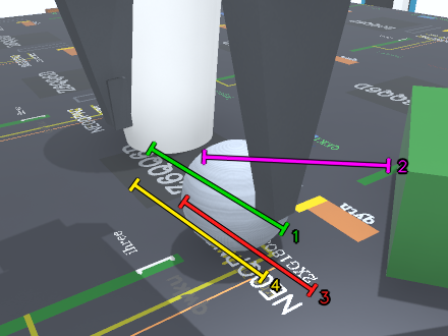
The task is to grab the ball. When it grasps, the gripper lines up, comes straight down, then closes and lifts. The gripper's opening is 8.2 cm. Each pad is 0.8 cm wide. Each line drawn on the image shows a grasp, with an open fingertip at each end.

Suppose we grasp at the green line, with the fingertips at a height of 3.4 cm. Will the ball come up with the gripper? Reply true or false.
false
